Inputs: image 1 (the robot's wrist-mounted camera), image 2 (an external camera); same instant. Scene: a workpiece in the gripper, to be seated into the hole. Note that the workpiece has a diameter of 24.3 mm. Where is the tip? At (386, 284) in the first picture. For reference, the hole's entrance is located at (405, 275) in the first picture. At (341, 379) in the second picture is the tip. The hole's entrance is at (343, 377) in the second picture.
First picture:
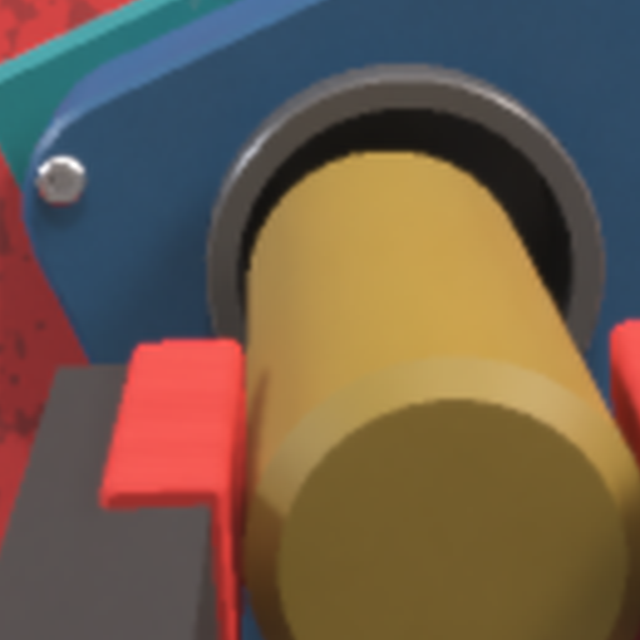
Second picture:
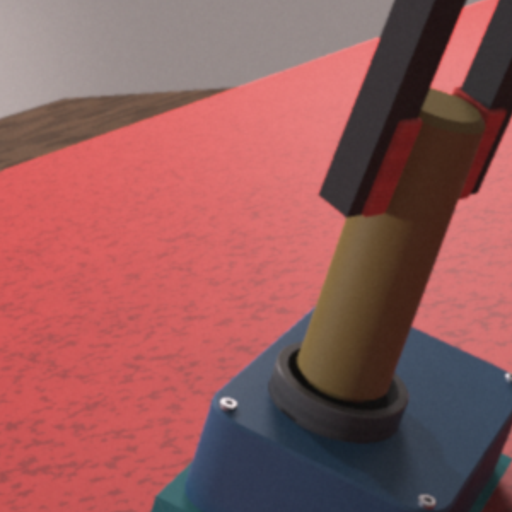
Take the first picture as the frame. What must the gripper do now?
It's lined up and straight, so guide it straight in.
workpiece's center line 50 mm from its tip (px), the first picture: (422, 438)
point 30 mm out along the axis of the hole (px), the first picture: (427, 356)
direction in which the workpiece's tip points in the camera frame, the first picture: [-0.03, -0.24, 0.97]
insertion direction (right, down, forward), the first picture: [-0.03, -0.23, 0.97]
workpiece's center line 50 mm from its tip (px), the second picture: (403, 205)
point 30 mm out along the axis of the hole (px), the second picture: (379, 275)
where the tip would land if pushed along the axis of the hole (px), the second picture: (340, 379)
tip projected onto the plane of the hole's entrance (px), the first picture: (386, 283)
